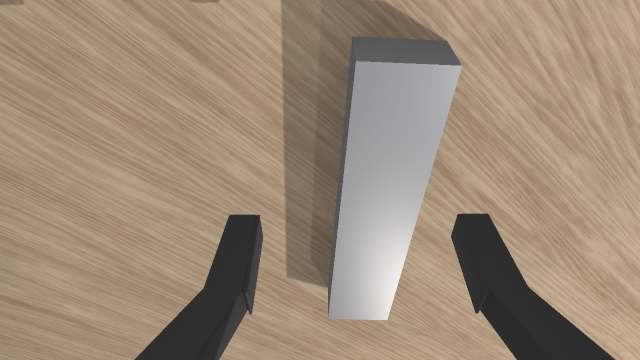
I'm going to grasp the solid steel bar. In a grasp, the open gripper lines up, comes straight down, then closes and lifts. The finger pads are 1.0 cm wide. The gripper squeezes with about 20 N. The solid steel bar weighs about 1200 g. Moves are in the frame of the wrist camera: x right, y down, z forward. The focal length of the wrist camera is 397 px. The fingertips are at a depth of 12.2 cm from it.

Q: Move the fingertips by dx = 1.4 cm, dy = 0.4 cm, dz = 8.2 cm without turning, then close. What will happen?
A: It's held firmly, and lifts cleanly.

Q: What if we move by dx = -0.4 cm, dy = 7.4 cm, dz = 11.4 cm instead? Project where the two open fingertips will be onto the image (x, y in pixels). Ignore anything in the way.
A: (282, 328) and (381, 328)

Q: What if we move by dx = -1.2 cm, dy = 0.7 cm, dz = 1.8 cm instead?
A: (233, 239) and (401, 238)

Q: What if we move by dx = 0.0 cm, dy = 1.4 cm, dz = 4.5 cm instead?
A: (277, 246) and (417, 245)

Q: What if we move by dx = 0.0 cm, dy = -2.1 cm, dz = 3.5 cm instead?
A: (274, 163) and (424, 162)
